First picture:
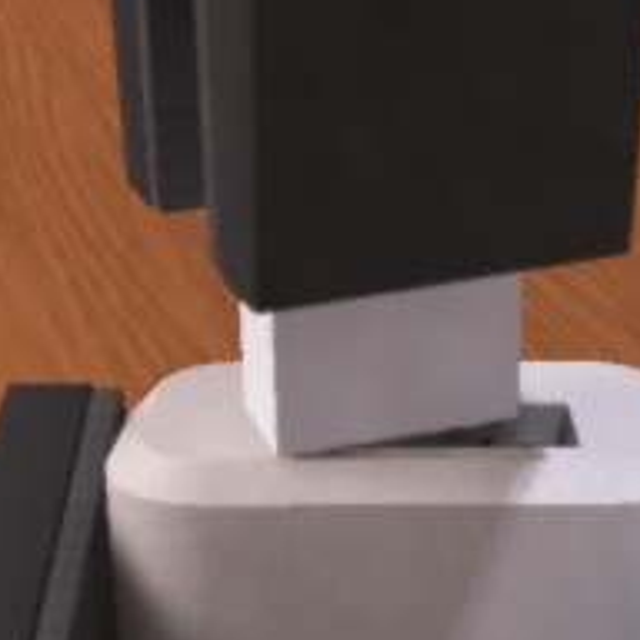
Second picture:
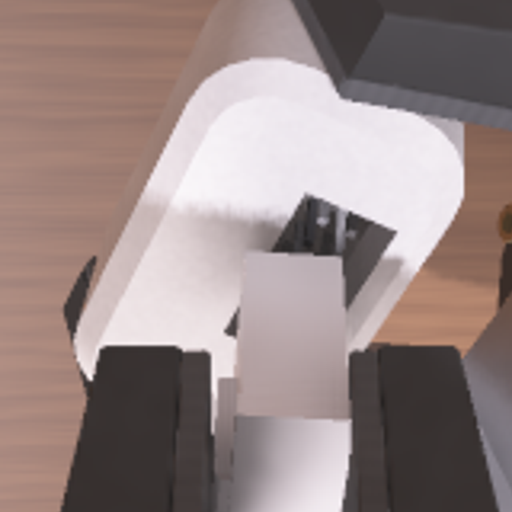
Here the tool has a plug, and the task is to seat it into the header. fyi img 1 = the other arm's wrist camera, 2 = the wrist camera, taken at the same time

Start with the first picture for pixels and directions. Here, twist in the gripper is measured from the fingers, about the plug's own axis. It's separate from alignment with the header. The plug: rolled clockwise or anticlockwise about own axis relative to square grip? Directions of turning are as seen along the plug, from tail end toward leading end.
Clockwise

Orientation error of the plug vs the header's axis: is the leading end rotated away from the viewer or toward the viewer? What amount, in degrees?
5° away

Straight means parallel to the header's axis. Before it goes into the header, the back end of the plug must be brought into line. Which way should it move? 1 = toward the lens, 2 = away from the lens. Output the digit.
2

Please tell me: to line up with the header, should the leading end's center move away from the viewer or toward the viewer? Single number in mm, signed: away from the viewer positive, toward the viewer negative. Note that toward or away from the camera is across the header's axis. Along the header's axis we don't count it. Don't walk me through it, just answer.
0

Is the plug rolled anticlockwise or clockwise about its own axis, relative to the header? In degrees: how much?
20° anticlockwise

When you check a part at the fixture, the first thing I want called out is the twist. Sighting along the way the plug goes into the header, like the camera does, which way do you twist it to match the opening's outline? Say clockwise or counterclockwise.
clockwise
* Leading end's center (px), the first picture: x=381, y=415
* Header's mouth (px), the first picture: x=448, y=424
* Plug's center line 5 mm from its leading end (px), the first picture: x=380, y=342
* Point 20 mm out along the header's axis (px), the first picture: x=451, y=109
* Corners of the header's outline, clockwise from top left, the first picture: x=325, y=403, x=567, y=403, x=581, y=447, x=318, y=448
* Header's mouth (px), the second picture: x=307, y=284
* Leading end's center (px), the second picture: x=284, y=325
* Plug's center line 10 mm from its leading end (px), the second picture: x=285, y=415
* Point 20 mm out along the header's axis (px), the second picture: x=288, y=465
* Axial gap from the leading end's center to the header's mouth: 1 mm
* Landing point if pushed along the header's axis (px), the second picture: x=285, y=320
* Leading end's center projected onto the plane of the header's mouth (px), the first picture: x=381, y=424

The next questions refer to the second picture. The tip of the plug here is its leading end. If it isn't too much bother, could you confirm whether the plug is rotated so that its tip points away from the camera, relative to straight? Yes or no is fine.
No
